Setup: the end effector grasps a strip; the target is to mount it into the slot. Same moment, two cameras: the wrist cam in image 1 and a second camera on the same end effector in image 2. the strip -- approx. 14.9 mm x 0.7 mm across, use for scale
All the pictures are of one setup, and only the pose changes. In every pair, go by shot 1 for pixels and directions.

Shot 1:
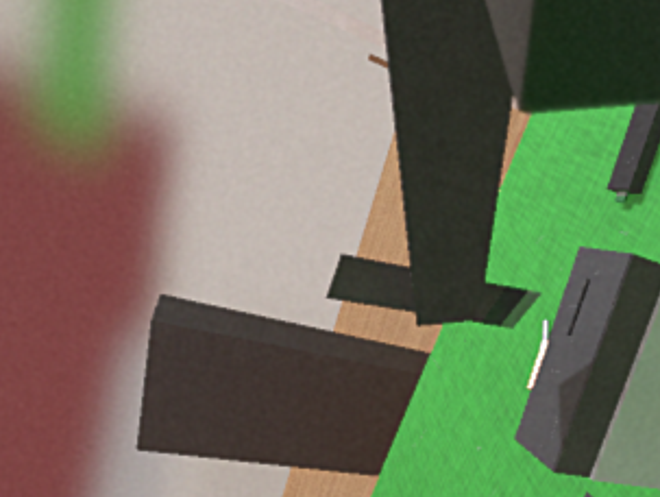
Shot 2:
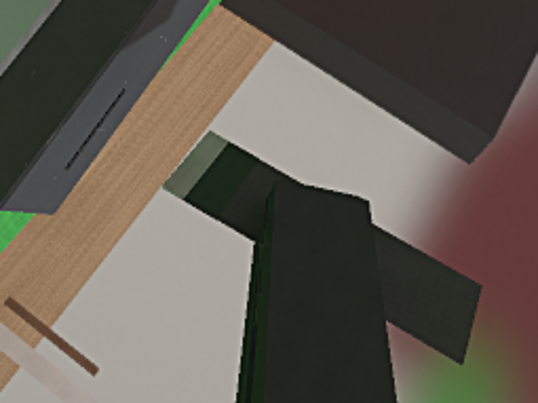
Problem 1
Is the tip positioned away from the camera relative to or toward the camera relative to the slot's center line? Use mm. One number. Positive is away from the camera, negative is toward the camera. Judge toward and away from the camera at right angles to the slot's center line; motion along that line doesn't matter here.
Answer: 0.0
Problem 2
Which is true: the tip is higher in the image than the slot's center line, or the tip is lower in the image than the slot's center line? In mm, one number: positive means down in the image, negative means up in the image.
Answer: 4.6
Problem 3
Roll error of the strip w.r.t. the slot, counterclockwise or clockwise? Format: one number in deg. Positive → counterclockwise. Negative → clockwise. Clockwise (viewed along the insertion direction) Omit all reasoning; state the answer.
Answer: -42
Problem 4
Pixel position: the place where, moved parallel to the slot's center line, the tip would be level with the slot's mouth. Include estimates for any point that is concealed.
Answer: (573, 324)

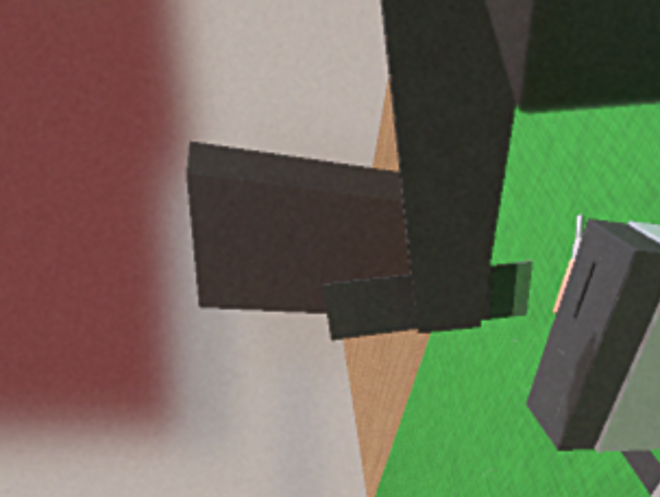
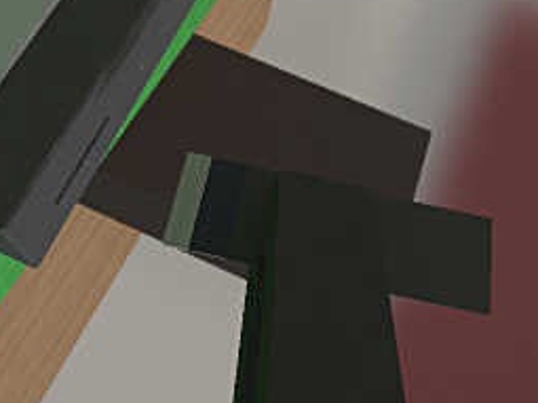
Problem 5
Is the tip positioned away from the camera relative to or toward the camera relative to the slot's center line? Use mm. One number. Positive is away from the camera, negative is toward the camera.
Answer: 0.1
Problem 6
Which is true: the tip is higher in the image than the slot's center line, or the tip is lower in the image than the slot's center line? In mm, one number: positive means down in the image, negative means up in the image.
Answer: 0.3
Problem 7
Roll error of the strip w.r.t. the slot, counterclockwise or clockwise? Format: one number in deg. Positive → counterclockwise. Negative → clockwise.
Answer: -2
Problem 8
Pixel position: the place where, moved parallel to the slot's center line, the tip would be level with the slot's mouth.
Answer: (583, 292)
